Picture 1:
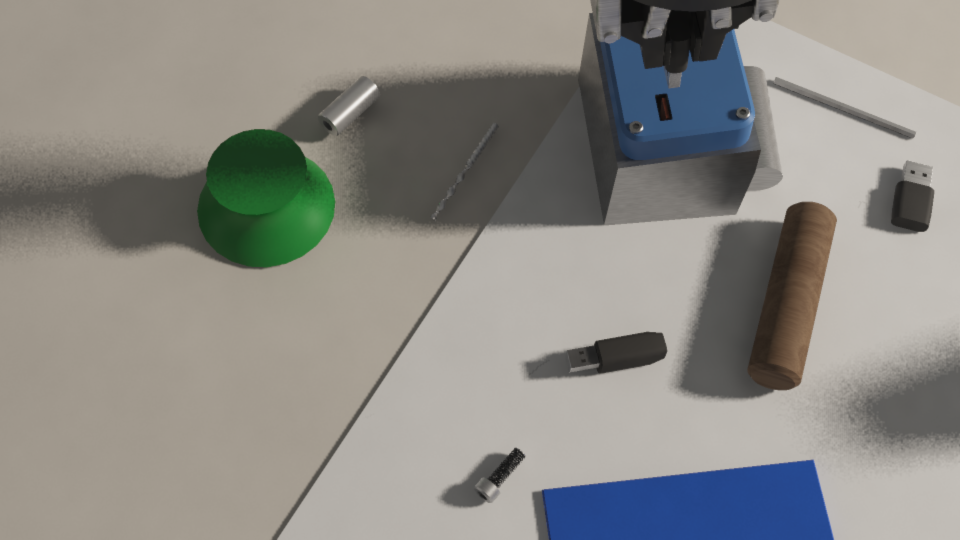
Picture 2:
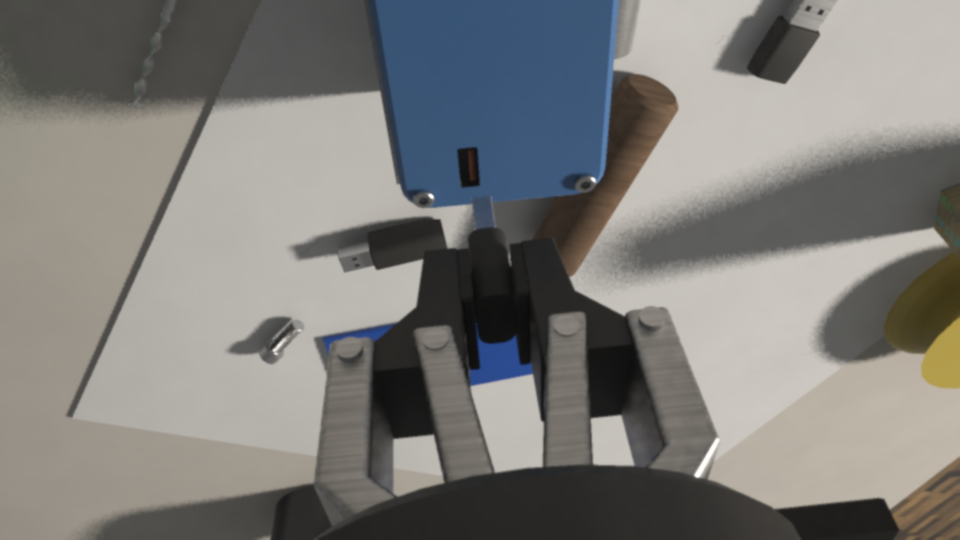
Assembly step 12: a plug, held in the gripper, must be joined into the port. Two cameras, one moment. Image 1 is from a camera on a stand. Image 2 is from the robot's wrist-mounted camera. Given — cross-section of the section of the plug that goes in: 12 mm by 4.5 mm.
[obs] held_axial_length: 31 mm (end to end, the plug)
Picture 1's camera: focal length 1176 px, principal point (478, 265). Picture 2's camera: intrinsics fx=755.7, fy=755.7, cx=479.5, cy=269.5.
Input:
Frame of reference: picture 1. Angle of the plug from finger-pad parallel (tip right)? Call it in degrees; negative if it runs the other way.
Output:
0.0
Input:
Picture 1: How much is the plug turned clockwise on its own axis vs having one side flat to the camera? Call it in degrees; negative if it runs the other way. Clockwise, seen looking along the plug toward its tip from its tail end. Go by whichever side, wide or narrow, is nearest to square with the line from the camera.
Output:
-16.0
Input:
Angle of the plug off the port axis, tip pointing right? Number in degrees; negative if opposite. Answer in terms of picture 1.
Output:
0.0
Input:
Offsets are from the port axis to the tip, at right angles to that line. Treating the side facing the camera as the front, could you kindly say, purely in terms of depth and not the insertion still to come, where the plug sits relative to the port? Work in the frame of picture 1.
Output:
Behind it
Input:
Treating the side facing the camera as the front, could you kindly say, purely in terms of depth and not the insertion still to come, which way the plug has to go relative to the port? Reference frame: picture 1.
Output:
Toward the front
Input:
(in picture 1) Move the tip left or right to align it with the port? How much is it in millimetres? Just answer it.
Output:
left, 1.5 mm
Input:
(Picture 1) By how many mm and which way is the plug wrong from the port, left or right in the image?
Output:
1.5 mm right
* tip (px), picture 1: (671, 75)
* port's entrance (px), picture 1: (663, 107)
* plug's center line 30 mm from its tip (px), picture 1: (677, 25)
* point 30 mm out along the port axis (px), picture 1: (668, 61)
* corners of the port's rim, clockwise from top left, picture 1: (654, 94), (667, 93), (672, 119), (660, 121)
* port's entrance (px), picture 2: (468, 167)
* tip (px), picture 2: (482, 215)
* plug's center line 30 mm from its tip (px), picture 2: (495, 315)
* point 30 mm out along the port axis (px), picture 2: (478, 252)
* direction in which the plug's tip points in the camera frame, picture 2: [-0.08, -0.72, 0.69]
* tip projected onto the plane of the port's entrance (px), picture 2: (476, 163)
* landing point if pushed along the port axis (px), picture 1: (667, 103)
